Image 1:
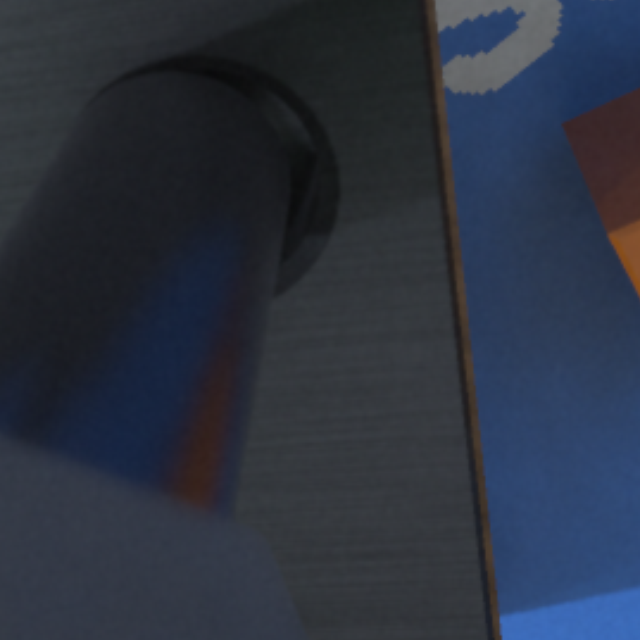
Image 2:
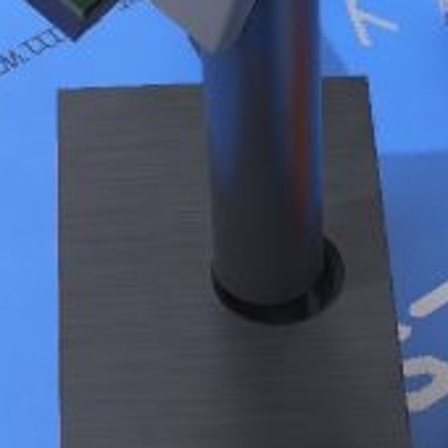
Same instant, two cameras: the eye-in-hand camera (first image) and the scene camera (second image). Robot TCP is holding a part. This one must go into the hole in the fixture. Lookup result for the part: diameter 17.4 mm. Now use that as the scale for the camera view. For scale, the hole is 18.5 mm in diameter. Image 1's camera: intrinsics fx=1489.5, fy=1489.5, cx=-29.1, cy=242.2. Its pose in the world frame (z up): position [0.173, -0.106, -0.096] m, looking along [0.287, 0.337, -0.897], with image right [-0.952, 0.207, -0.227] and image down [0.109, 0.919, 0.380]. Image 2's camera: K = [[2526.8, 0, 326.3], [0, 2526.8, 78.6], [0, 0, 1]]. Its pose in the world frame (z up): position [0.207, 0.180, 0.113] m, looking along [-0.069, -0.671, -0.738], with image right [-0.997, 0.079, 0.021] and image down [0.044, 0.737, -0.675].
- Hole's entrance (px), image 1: (196, 190)
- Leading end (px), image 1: (173, 183)
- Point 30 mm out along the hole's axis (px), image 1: (149, 369)
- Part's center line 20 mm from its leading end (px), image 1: (131, 290)
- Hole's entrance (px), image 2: (277, 272)
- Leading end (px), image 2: (268, 261)
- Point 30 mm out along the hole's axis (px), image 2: (279, 148)
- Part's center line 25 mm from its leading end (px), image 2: (264, 157)
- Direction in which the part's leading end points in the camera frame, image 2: [0.00, 0.68, 0.73]
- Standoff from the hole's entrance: 1.4 mm
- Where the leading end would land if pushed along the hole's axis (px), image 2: (268, 266)
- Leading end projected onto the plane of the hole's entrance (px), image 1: (175, 176)
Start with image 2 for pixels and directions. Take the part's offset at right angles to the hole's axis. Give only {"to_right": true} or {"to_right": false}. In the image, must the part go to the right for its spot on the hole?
{"to_right": true}
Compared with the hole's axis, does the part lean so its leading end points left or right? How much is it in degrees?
1 deg right
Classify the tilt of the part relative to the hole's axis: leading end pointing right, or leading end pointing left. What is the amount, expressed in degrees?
1 deg right
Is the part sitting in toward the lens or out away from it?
out
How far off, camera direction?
1.2 mm too far from the camera.
